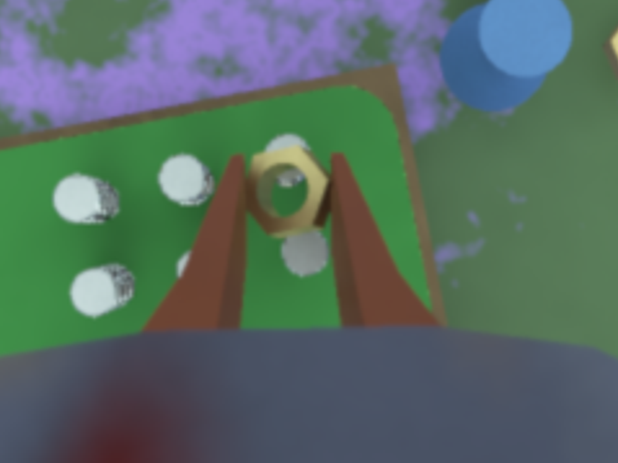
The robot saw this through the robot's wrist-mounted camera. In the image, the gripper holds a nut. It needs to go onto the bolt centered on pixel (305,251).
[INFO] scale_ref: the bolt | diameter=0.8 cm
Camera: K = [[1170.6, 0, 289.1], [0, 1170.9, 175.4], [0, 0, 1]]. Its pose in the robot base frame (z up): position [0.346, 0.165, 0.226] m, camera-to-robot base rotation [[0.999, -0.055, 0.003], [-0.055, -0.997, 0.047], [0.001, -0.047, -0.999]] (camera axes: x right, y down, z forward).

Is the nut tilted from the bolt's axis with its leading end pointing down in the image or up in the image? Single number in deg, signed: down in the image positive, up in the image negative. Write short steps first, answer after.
Leading end at x=296, y=195
10 mm back along its center line: x=275, y=187
If it were straight, that would be at x=296, y=193
The difference has a component of 5.9 px up in the image
At about 6.56 px/mm, that's 5.9 / 6.56 = 0.9 mm
Its rear end leans asin(0.9 / 10) = 5° that way, so its leading end points down in the image
So: 5
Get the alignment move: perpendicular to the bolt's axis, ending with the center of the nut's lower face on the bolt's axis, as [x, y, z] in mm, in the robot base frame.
[1.1, -9.3, 0.0]
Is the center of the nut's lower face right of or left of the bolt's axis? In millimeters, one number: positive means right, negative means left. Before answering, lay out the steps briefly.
Leading end at x=296, y=195, bolt at x=305, y=251
Gap along the axis ≈ 6.9 mm
Pushed straight on, it lands at x=296, y=196
Its miss has a component of 9.5 px left
Scale that way ≈ 6.01 px/mm
Offset = 9.5 / 6.01 = 1.6 mm
So: -1.6
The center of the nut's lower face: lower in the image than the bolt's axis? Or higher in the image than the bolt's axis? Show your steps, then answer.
Leading end at x=296, y=195, bolt at x=305, y=251
Gap along the axis ≈ 6.9 mm
Pushed straight on, it lands at x=296, y=196
Its miss has a component of 55.6 px up in the image
Scale that way ≈ 6.02 px/mm
Offset = 55.6 / 6.02 = 9.2 mm
So: higher
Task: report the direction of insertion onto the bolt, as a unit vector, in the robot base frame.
[0.00, 0.00, -1.00]
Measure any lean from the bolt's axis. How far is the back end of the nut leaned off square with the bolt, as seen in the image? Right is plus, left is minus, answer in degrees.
-19°
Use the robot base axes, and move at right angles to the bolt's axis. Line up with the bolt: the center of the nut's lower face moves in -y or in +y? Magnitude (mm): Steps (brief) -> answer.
Move right ≈ 1.6 mm, along [1.00, -0.05, 0.00]
Move down in the image ≈ 9.2 mm, along [-0.05, -1.00, 0.00]
y: 1.6 × -0.05 + 9.2 × -1.0 = -9.3 mm
So: -y, 9.3 mm
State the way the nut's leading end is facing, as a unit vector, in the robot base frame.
[0.32, -0.11, -0.94]
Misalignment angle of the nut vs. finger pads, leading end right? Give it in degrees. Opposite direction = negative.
19
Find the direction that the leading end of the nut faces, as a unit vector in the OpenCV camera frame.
[0.32, 0.13, 0.94]
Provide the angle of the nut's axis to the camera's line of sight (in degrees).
20°
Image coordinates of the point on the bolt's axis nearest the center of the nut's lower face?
x=306, y=252
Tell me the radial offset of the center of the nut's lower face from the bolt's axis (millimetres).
9.4 mm
